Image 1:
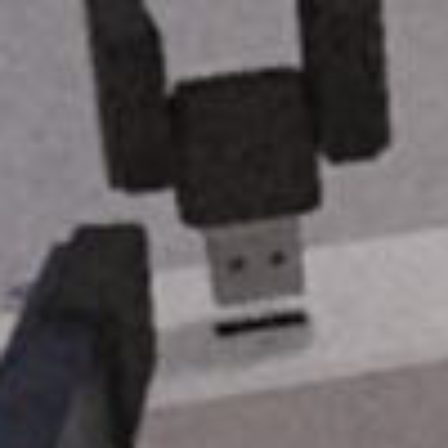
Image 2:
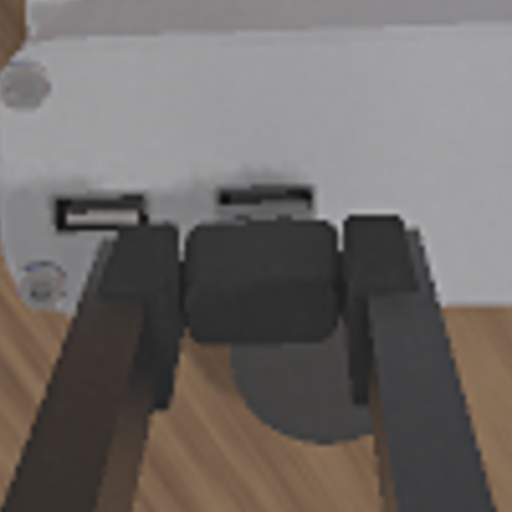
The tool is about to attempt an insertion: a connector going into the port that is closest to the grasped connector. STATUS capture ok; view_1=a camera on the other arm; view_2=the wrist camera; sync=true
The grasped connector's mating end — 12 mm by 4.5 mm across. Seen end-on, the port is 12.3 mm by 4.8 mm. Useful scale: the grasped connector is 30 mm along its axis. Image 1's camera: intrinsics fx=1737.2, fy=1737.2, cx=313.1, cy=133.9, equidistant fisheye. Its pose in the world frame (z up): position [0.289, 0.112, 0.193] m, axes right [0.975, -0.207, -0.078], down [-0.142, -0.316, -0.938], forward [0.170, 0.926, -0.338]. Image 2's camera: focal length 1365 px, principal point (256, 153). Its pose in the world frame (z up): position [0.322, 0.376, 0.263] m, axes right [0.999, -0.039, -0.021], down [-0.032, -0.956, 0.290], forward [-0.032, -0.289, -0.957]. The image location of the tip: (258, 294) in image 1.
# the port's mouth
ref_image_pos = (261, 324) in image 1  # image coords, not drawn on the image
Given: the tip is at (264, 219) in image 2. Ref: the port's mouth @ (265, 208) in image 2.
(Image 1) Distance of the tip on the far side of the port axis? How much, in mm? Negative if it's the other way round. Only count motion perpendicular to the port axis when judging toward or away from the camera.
0
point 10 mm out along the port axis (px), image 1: (254, 255)
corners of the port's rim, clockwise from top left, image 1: (212, 324), (303, 309), (310, 324), (218, 339)
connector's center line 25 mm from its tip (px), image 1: (240, 115)
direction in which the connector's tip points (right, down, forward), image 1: [0.08, 0.94, 0.34]
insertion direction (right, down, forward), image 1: [0.08, 0.94, 0.34]
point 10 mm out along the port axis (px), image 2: (263, 235)
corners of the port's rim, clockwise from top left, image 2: (217, 192), (311, 189), (312, 224), (219, 227)
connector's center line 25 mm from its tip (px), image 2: (261, 295)
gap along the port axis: 4 mm
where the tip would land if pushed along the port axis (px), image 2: (264, 208)
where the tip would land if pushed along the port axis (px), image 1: (261, 324)
